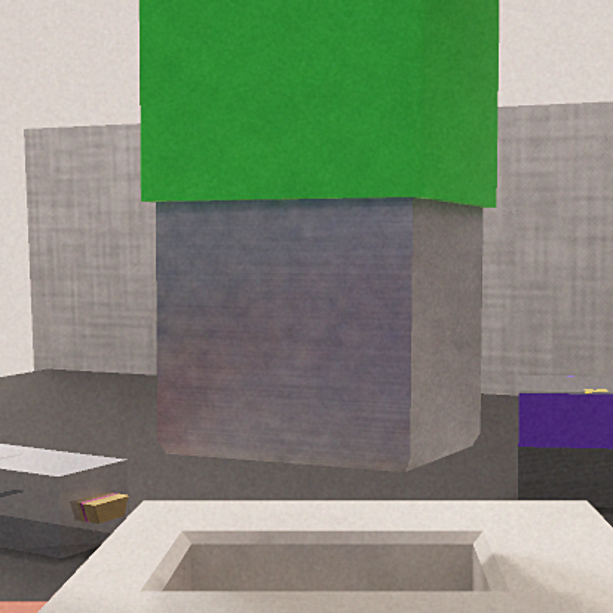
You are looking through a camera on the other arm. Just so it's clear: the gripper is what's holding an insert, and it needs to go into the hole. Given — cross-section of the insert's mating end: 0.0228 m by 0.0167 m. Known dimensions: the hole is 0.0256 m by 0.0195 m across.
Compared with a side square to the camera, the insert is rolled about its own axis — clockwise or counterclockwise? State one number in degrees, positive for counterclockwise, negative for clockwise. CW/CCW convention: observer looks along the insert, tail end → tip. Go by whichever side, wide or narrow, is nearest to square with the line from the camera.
-26
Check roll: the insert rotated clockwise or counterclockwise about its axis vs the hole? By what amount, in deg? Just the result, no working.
24 degrees clockwise
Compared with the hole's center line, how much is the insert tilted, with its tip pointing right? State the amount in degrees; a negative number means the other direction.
0
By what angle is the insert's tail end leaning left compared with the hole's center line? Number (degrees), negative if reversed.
0
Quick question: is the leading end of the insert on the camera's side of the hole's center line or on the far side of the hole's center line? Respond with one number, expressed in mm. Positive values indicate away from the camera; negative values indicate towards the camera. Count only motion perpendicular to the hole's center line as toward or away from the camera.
5
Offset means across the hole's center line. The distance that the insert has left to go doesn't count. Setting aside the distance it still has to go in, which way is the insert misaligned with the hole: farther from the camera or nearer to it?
Farther
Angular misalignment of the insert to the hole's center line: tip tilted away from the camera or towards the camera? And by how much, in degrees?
0 degrees
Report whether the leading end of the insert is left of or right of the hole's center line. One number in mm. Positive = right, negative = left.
0
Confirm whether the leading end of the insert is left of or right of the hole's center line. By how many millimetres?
0 mm
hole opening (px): [329, 558]
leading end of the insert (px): [323, 449]
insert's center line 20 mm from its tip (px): [324, 215]
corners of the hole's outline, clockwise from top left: [191, 533], [473, 533], [495, 587], [155, 587]
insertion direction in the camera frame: [0.00, 1.00, 0.09]
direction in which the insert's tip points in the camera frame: [-0.01, 1.00, 0.09]
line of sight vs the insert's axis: 82 degrees
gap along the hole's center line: 8 mm
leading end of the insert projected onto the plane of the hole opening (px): [323, 545]
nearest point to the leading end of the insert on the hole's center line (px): [328, 457]
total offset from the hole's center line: 5 mm
